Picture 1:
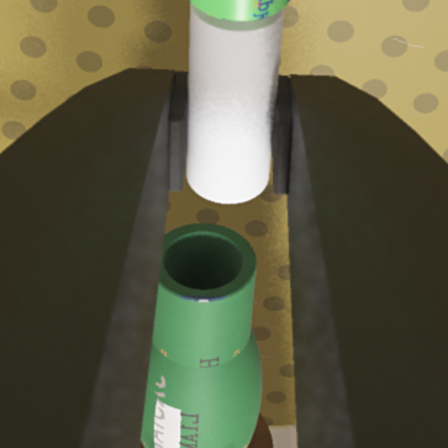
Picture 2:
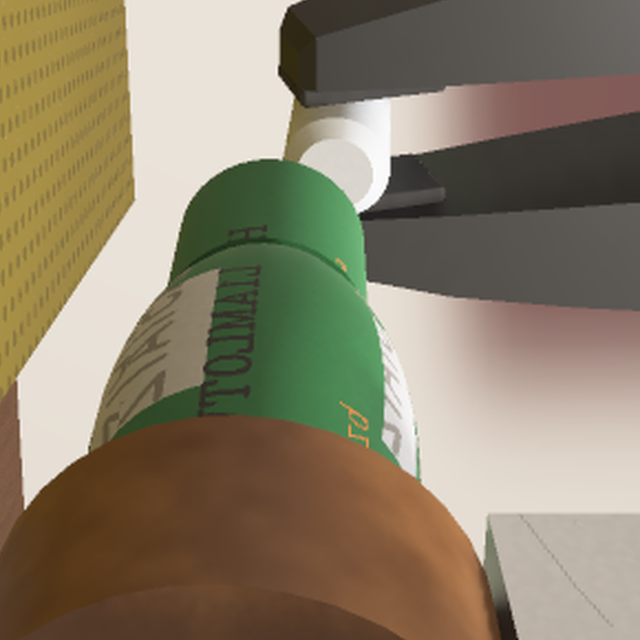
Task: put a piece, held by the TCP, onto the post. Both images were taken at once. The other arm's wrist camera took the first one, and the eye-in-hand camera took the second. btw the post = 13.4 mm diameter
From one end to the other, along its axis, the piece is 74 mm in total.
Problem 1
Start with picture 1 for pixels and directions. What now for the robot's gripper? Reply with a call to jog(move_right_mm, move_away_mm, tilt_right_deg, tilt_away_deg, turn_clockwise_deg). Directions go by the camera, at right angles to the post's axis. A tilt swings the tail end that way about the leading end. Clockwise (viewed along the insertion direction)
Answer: jog(3.5, -5.6, 0, 3, 0)
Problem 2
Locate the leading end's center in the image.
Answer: x=203, y=259
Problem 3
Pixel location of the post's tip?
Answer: x=227, y=181
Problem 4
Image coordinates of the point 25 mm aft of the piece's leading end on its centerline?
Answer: x=199, y=347
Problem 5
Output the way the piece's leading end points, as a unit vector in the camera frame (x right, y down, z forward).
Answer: [0.08, -0.77, -0.63]
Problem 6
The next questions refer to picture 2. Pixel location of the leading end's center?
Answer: x=271, y=243
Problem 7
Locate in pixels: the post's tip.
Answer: x=335, y=174
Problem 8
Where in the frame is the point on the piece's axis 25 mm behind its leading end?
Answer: x=261, y=368
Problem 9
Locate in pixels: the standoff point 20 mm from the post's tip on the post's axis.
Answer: x=328, y=247
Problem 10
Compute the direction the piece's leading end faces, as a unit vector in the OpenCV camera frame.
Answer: [0.06, -0.30, 0.95]
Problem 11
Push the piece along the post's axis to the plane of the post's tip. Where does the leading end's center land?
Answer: x=288, y=147
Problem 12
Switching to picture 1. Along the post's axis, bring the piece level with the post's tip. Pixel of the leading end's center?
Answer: x=207, y=156
